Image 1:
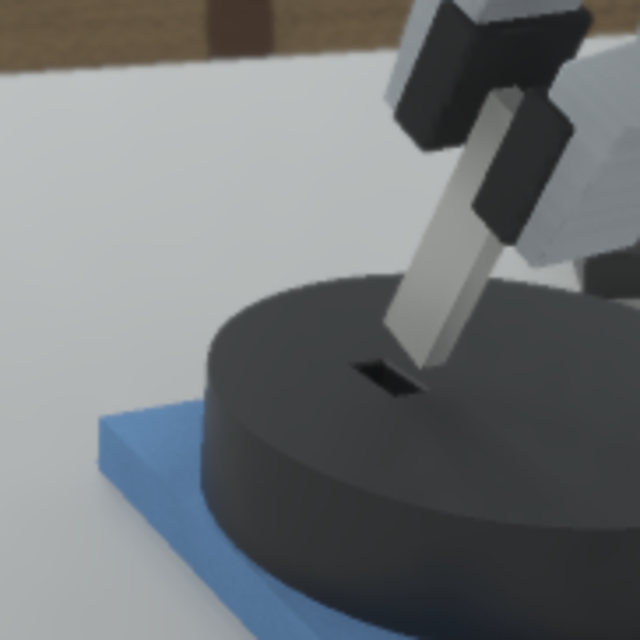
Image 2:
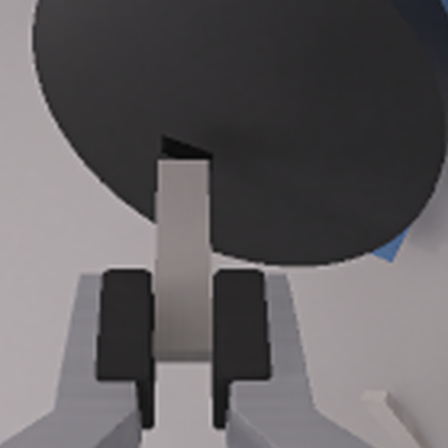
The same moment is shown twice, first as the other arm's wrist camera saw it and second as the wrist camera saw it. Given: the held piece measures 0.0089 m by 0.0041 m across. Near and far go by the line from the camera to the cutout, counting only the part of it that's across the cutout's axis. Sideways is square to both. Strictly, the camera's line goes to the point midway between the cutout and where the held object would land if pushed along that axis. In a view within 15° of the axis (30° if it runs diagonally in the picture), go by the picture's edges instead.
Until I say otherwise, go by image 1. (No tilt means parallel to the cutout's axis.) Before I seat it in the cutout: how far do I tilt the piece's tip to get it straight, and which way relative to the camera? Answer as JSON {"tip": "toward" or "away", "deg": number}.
{"tip": "toward", "deg": 20}
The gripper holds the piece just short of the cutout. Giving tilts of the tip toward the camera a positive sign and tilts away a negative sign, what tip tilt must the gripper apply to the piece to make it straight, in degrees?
+20°
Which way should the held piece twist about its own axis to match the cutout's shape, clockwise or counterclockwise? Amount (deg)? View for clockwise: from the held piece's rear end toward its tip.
5 degrees clockwise
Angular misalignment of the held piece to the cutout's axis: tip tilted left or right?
Left
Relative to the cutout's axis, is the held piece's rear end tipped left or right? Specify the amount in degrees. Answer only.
14 degrees right
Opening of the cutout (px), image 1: (389, 377)
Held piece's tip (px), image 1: (413, 342)
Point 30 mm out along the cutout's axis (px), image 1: (412, 161)
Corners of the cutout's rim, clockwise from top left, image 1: (352, 365), (384, 359), (427, 389), (395, 395)
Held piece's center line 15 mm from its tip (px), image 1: (453, 261)
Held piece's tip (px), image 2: (182, 166)
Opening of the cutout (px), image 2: (186, 155)
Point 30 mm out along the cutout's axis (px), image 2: (112, 268)
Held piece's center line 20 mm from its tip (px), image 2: (183, 254)
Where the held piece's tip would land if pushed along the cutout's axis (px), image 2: (194, 149)
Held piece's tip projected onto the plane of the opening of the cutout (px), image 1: (409, 378)
